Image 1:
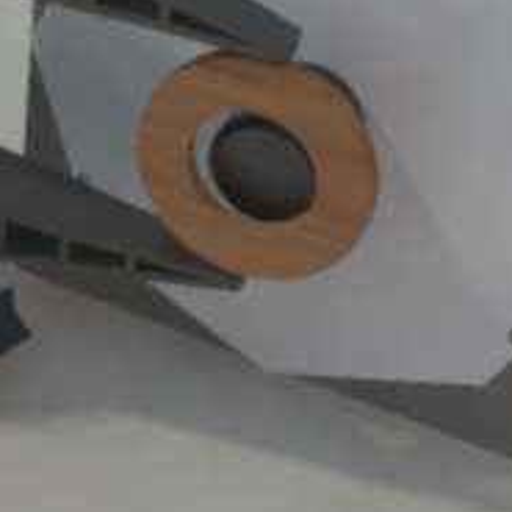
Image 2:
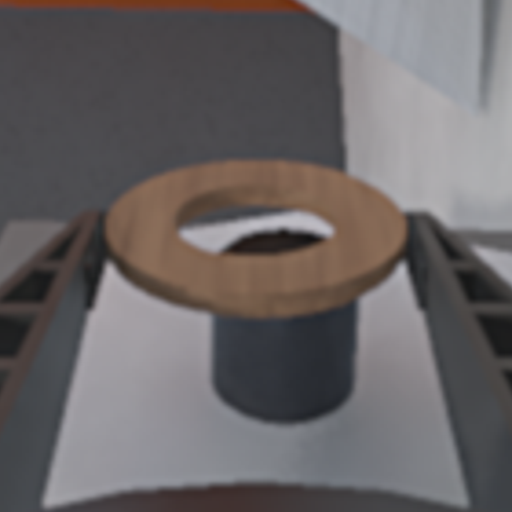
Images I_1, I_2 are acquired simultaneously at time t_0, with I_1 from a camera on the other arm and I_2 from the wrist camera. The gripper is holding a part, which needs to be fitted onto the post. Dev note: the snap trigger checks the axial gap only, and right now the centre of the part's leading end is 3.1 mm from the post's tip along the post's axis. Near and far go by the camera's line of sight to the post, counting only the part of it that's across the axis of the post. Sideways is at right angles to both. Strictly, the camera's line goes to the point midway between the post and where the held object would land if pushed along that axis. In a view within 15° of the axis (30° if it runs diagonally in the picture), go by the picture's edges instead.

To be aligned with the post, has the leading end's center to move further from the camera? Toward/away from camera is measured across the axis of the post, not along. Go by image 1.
yes

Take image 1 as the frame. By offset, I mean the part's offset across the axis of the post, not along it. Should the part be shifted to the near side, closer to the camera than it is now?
No

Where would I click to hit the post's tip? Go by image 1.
(262, 177)

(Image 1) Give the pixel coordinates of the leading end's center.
(258, 163)

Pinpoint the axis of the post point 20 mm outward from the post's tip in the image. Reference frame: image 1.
(223, 232)

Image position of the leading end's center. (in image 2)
(256, 240)

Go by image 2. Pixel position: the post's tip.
(286, 256)

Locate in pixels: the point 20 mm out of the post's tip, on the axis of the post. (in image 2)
(290, 144)

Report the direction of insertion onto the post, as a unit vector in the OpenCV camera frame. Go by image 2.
[-0.02, 0.94, 0.33]

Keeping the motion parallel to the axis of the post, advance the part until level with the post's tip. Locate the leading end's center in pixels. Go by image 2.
(255, 256)

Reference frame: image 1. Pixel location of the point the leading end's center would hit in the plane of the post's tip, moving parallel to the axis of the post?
(264, 155)

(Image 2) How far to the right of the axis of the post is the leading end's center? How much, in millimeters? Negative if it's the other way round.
-5.2

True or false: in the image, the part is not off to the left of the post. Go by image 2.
False
